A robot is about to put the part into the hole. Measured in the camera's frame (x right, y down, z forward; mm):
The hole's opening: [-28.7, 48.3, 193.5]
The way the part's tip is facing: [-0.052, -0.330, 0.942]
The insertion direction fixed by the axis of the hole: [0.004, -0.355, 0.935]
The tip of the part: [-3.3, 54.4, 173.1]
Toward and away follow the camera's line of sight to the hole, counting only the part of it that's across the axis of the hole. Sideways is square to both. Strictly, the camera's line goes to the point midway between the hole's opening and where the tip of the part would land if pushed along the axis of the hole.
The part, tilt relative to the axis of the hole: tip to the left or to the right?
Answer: Left
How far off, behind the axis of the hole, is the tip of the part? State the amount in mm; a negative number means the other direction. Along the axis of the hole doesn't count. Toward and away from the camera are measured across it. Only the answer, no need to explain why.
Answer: -5
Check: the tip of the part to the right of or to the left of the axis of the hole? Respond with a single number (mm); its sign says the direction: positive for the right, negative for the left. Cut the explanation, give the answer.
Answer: 25
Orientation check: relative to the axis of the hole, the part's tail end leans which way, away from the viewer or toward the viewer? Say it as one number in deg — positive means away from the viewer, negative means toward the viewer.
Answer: -2
